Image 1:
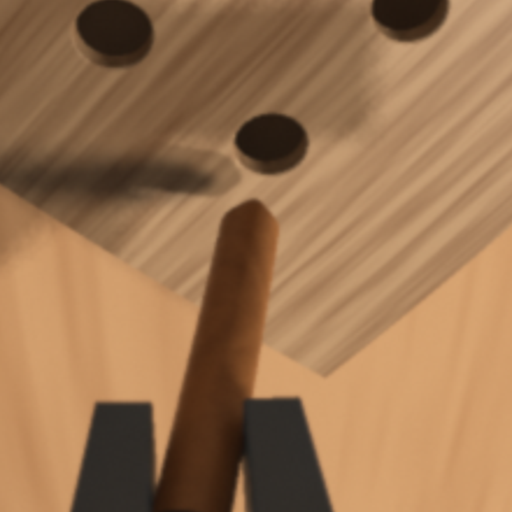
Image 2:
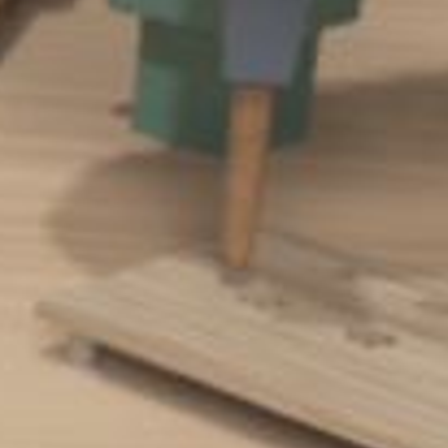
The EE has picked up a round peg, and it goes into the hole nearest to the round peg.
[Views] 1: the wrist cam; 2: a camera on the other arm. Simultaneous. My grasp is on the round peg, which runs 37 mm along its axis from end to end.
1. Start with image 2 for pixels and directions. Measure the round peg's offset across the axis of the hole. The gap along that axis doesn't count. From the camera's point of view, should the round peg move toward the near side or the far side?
Toward the near side.
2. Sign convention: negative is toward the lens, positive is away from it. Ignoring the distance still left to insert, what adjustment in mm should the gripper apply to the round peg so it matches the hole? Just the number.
-1.2
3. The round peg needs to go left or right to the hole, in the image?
Right
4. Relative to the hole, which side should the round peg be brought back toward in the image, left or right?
Right
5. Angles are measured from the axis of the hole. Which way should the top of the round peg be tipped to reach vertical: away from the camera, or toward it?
toward
